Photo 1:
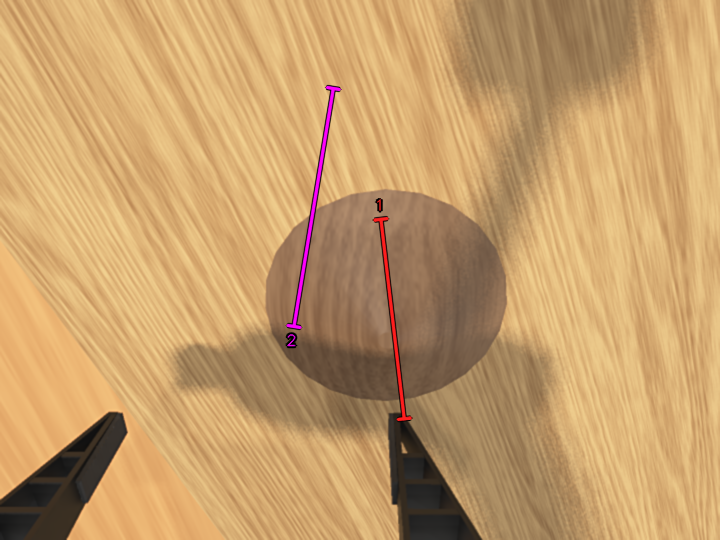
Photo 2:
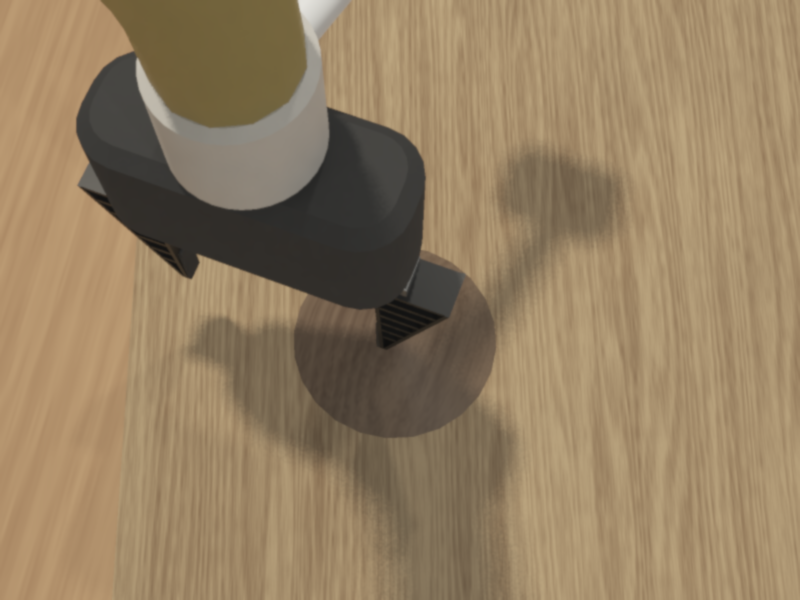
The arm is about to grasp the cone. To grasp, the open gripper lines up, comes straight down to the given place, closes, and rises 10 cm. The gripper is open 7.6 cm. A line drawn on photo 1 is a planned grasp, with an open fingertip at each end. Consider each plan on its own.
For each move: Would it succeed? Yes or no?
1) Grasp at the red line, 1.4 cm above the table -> No
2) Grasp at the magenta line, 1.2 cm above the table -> No
